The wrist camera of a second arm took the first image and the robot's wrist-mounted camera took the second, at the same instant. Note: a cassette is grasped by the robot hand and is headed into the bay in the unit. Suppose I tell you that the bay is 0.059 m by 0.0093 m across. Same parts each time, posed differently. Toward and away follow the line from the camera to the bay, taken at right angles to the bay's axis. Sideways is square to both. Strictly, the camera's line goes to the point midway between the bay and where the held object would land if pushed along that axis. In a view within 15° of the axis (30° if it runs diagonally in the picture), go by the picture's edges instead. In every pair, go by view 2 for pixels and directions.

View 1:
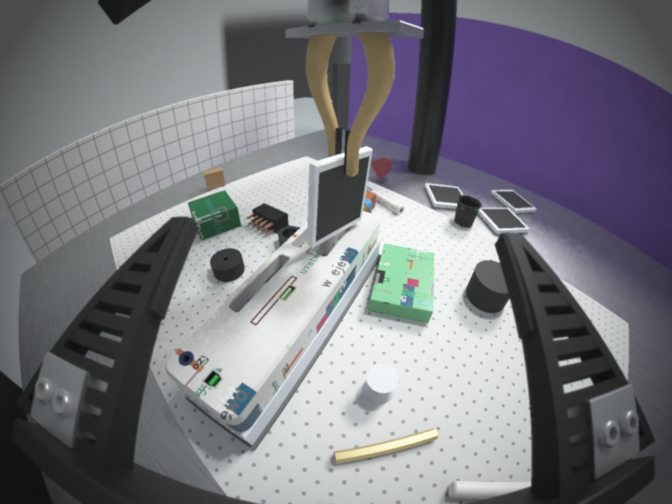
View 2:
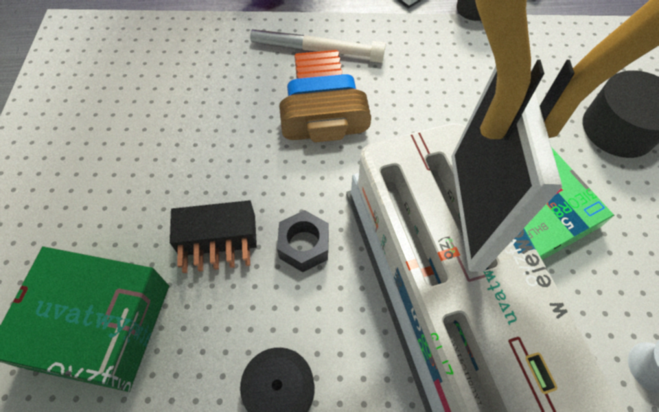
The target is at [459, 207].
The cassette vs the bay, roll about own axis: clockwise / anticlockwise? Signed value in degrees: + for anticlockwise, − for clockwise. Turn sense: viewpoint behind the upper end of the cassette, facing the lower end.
-16.8

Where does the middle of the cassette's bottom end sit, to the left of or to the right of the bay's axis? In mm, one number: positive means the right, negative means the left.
2.8

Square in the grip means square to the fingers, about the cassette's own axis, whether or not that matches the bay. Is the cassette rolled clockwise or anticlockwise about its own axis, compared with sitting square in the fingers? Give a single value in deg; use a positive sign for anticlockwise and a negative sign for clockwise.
0.0

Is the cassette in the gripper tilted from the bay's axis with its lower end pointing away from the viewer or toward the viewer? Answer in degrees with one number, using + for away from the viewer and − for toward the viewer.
-2.7

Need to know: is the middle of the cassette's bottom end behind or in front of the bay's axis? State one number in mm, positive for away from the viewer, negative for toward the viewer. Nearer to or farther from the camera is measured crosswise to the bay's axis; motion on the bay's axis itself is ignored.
-2.8

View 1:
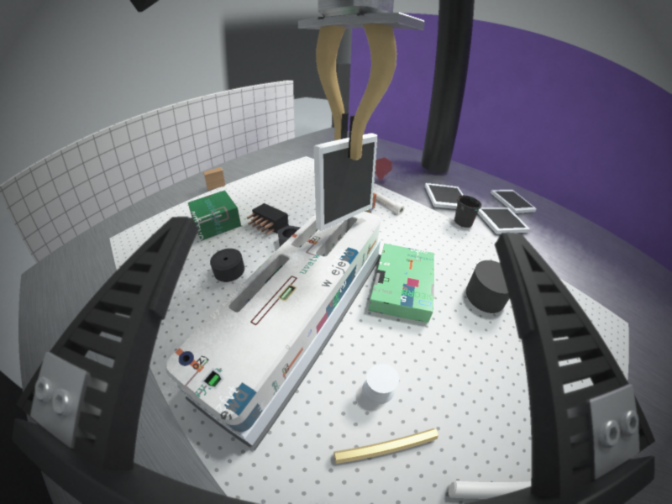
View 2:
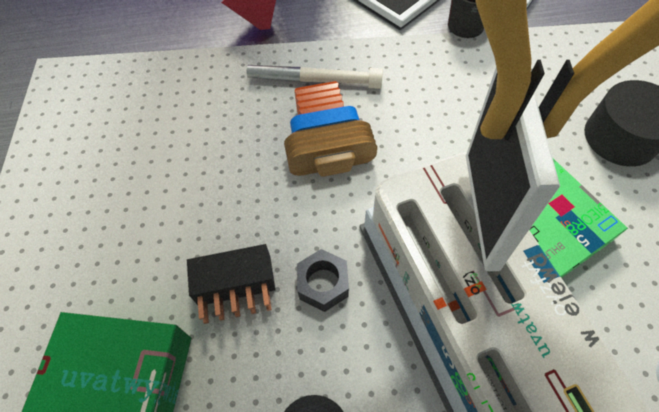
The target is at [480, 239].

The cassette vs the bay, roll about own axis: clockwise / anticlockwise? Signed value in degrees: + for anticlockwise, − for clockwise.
-21.5

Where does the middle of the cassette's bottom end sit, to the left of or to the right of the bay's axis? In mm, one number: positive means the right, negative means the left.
-5.9

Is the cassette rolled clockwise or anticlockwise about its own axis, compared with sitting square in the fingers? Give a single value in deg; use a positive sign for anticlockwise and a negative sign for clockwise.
0.0

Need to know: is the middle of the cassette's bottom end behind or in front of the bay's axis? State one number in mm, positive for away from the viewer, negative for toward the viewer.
6.6

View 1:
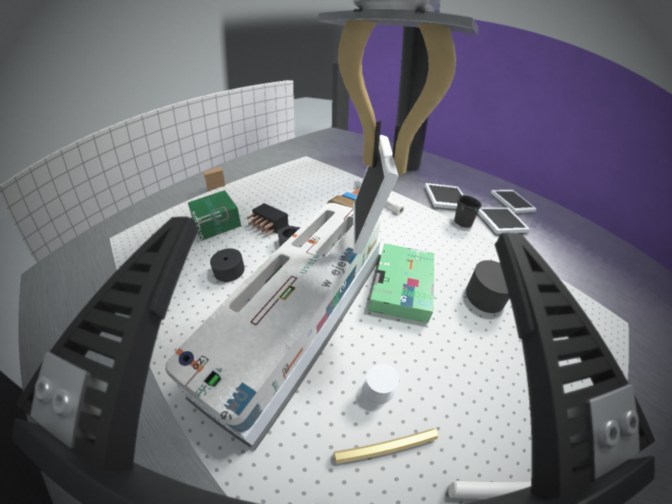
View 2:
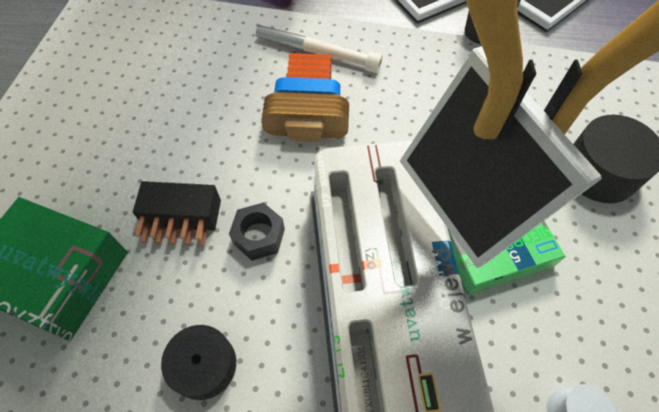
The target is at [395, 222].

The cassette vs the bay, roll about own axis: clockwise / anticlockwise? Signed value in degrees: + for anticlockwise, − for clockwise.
25.1

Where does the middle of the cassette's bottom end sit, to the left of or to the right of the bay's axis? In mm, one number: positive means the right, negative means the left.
16.6

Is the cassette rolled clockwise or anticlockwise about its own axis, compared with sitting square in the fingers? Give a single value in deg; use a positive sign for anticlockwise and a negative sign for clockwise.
31.8

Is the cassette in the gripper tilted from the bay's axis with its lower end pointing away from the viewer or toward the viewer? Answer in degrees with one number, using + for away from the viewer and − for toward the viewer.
-7.7

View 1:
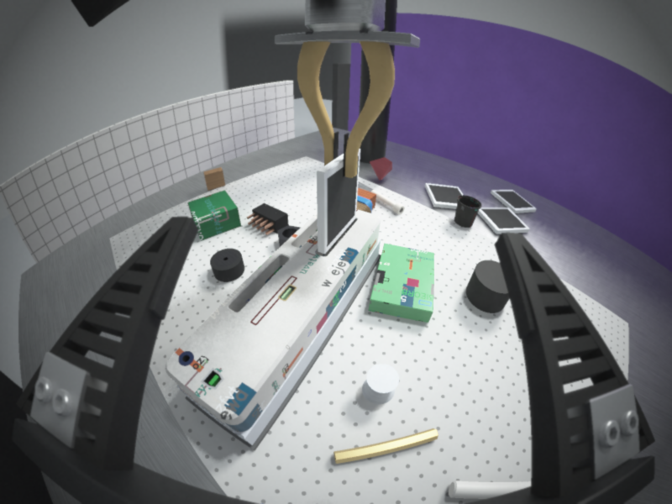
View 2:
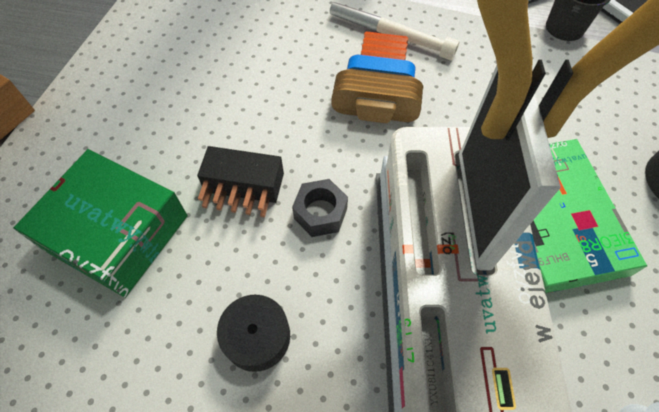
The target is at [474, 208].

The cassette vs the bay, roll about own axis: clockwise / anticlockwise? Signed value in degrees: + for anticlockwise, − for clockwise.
0.0

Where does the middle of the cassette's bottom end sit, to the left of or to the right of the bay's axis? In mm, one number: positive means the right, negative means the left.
0.0

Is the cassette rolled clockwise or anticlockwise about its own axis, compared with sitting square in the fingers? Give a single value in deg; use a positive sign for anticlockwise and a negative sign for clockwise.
0.0

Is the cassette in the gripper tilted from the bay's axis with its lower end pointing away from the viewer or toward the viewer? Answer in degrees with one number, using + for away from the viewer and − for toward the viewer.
0.0

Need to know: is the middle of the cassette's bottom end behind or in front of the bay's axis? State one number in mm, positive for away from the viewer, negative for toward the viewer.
0.0

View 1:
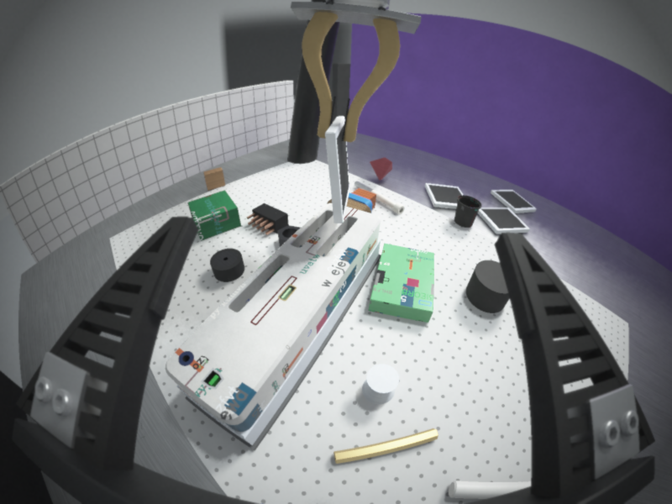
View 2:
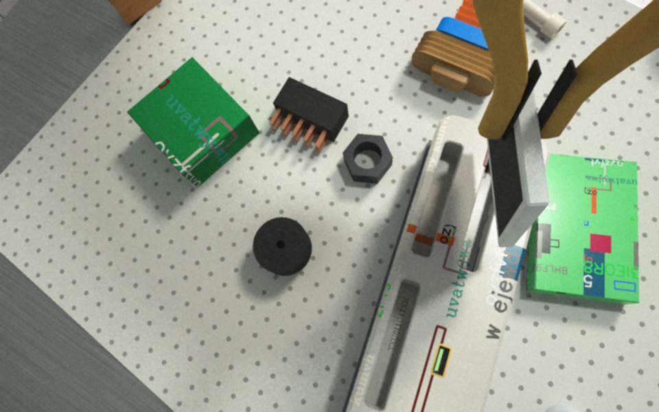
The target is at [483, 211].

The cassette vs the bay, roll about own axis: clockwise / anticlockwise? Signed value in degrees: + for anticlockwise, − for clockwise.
19.9

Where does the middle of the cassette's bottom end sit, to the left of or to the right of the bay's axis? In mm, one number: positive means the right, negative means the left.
2.0

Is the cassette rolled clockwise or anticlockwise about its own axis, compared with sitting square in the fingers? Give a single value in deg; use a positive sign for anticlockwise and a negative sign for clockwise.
0.4

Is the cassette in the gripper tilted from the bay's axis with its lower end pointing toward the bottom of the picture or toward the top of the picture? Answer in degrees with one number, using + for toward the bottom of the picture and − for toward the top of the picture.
1.6

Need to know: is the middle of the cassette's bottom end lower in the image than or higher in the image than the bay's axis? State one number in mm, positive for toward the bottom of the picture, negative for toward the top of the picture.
-6.4
